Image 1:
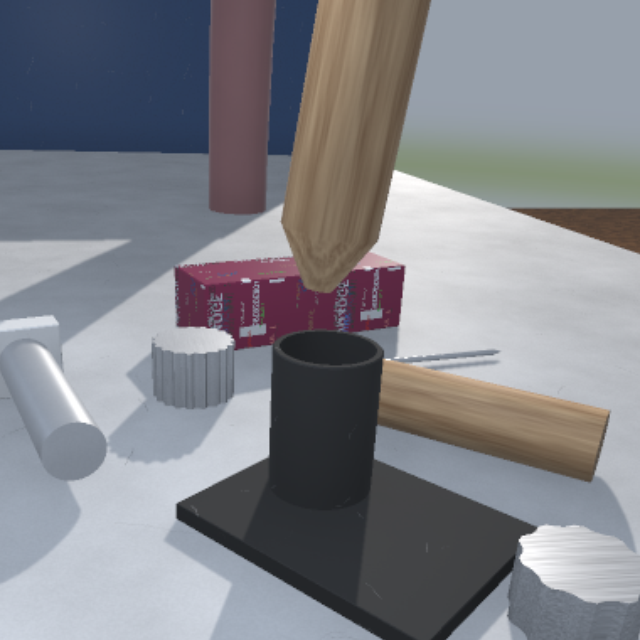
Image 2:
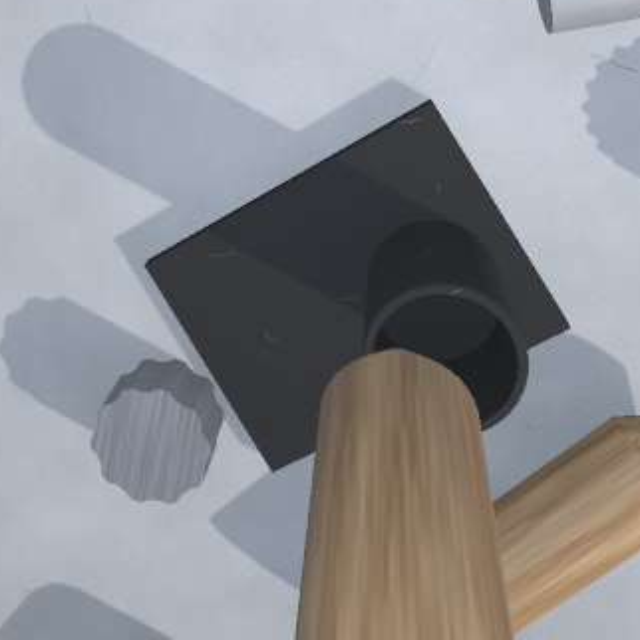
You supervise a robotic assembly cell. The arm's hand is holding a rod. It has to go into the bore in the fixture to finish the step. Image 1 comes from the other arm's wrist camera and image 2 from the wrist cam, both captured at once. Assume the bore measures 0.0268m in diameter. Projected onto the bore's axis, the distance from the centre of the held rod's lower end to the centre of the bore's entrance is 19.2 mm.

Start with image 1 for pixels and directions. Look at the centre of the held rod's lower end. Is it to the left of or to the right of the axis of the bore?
left
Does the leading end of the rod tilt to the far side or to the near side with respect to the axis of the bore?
near side
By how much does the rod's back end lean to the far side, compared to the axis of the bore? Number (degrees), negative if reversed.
3
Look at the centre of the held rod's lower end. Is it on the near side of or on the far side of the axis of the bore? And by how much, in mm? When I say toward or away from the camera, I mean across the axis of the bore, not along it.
near side, 10.9 mm
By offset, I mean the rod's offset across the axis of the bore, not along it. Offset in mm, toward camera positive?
10.9 mm
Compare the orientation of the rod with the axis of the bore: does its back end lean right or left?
right
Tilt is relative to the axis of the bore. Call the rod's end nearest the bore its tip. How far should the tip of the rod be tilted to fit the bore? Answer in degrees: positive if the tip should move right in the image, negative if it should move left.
+8°
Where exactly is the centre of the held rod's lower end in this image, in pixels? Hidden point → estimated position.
(318, 288)
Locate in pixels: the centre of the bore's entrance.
(328, 347)
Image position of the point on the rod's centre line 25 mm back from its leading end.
(338, 186)
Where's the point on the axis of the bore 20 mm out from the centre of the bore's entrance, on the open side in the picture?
(332, 275)
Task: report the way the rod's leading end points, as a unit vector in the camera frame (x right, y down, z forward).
[-0.18, 0.91, 0.36]
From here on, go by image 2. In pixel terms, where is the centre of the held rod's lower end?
(397, 367)
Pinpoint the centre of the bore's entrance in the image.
(444, 362)
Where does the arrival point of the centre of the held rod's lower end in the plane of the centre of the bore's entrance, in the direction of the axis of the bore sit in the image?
(396, 322)
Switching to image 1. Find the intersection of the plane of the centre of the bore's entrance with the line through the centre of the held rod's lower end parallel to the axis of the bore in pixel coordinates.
(314, 360)
